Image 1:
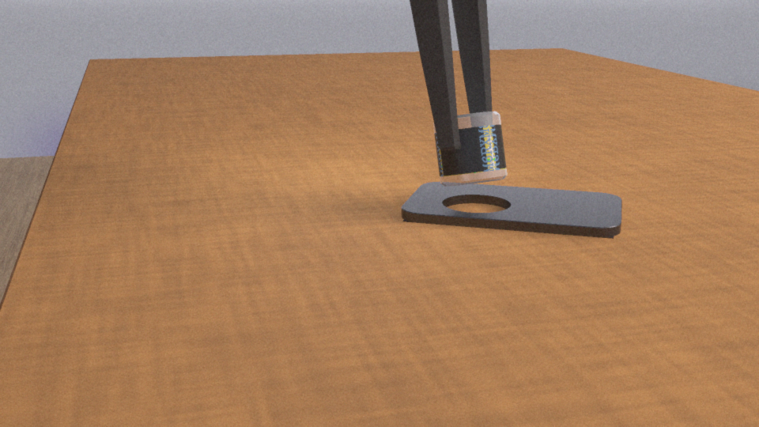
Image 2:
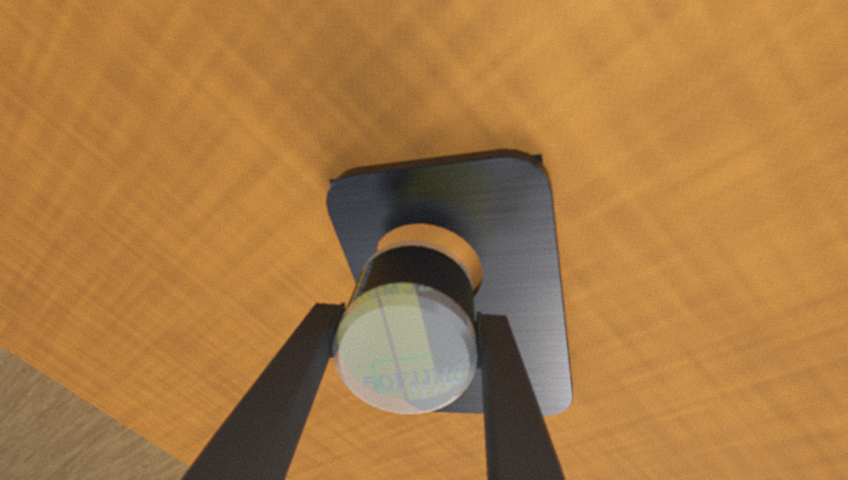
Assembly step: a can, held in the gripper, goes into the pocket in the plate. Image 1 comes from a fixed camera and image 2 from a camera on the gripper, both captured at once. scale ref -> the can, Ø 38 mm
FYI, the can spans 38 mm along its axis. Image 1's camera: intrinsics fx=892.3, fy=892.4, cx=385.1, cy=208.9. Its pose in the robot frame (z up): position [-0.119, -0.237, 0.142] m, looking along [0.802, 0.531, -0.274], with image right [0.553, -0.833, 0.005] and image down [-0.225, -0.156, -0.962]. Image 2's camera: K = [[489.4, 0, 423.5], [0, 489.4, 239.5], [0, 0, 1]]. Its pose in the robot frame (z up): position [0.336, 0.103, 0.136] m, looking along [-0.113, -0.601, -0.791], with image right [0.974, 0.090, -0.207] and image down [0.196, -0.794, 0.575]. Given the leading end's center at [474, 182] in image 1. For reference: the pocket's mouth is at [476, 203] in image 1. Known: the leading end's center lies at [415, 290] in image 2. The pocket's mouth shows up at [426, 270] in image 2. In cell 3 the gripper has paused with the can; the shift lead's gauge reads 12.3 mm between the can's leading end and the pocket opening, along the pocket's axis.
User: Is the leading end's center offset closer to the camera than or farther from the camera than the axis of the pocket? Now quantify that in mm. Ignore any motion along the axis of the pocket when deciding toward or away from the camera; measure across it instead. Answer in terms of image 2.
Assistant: 1.0 mm closer
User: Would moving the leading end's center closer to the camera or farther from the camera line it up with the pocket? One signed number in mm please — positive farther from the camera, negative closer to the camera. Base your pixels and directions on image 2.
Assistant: +1.0
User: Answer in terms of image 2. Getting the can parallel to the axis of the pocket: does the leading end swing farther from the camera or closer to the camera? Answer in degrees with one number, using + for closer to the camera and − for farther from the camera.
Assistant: +14
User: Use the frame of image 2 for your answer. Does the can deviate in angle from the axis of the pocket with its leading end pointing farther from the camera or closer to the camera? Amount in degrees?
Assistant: 14 degrees farther
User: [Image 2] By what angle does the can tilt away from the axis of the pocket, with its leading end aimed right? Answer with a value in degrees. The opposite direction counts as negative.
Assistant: -5
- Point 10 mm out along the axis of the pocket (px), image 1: [477, 186]
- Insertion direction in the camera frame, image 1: [-0.01, 0.96, 0.27]
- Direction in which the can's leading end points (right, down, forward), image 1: [0.13, 0.99, 0.05]
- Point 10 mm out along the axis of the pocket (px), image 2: [420, 289]
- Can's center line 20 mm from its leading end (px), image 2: [410, 323]
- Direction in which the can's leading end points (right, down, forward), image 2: [0.07, -0.39, 0.92]
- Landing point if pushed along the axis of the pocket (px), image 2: [423, 267]
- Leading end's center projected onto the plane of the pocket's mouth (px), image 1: [473, 203]
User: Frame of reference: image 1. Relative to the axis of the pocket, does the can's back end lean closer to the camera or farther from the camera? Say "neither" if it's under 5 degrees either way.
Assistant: Farther
